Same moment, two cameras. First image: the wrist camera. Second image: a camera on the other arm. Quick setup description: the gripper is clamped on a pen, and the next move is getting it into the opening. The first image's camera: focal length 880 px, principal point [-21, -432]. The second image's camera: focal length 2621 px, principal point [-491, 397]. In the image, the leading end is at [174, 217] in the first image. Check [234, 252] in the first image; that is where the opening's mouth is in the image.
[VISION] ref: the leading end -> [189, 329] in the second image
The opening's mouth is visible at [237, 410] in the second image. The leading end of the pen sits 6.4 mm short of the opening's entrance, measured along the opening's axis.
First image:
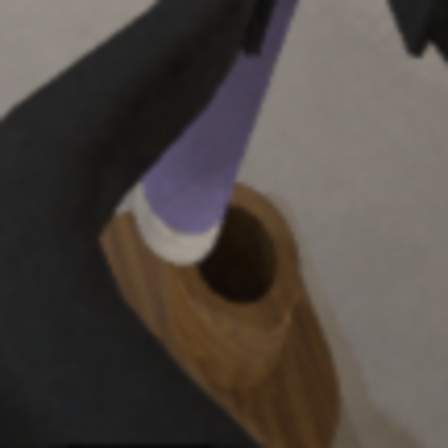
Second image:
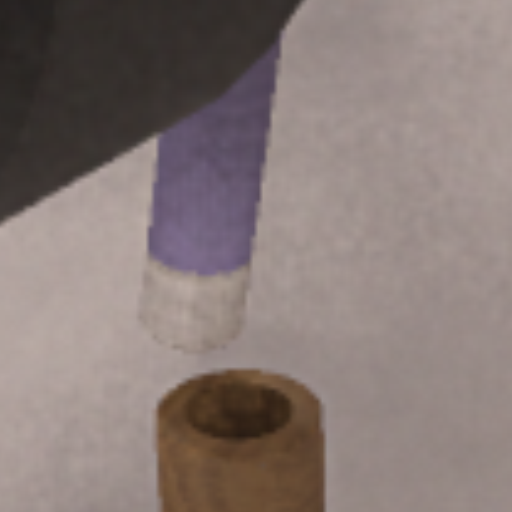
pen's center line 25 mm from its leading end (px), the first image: [199, 130]
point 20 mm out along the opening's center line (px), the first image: [241, 202]
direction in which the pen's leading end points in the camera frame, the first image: [0.01, 0.83, 0.56]
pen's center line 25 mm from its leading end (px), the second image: [214, 123]
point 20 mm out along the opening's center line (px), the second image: [231, 247]
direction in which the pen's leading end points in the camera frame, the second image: [0.04, 0.83, 0.56]
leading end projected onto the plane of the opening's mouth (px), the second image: [191, 379]
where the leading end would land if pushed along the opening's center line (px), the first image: [174, 233]
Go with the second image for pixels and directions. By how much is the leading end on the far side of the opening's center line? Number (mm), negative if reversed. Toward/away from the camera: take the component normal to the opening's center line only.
6.6
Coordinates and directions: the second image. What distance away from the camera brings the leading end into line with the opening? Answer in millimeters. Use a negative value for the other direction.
-6.6
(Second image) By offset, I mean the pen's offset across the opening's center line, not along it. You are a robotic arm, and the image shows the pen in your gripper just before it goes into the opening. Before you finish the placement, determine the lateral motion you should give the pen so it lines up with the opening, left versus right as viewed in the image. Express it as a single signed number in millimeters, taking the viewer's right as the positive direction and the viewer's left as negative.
+4.7 mm
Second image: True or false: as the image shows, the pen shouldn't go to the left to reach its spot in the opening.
True
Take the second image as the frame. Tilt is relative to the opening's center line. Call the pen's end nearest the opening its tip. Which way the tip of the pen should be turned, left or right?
It should be turned to the right.
